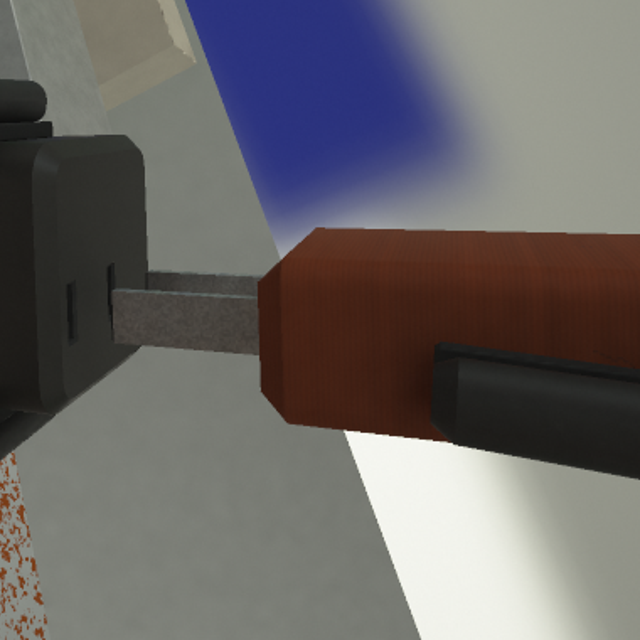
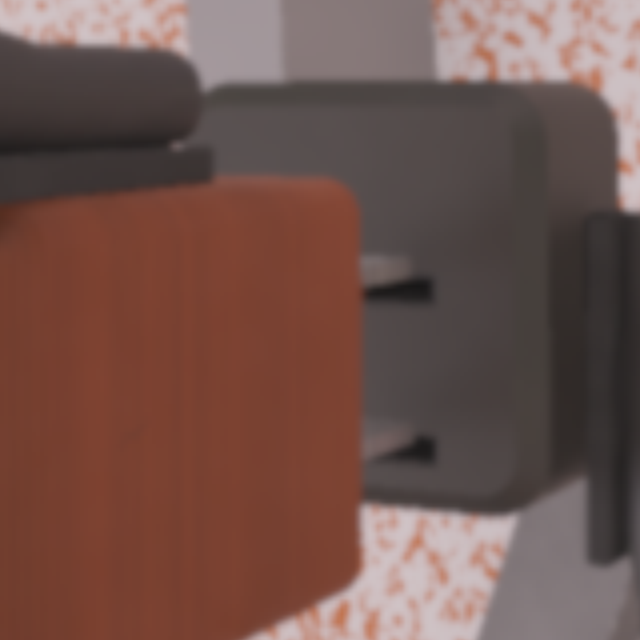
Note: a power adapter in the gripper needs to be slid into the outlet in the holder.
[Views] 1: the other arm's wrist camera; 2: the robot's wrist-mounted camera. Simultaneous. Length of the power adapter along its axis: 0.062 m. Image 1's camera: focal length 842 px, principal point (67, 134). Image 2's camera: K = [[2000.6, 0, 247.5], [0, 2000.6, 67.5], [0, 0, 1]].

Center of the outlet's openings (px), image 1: (93, 301)
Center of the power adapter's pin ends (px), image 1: (130, 304)
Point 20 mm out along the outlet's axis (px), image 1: (249, 312)
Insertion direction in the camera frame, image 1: [-0.91, 0.02, 0.42]
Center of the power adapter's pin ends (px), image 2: (377, 347)
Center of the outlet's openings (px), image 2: (394, 368)
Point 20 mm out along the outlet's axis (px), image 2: (279, 402)
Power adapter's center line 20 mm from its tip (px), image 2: (257, 378)
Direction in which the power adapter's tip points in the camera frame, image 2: [0.48, 0.01, 0.88]
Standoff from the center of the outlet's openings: 4.3 mm
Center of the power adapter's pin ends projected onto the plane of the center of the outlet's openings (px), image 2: (400, 341)
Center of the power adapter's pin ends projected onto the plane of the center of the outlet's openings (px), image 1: (99, 302)
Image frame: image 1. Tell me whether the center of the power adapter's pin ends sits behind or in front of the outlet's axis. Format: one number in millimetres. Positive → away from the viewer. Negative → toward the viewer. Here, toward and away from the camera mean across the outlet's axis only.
+2.2
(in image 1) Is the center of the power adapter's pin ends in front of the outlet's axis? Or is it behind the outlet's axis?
Behind
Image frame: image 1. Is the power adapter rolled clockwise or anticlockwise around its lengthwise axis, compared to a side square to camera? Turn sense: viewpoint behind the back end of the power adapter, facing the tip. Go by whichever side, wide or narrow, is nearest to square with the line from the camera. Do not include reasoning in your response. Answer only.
Anticlockwise
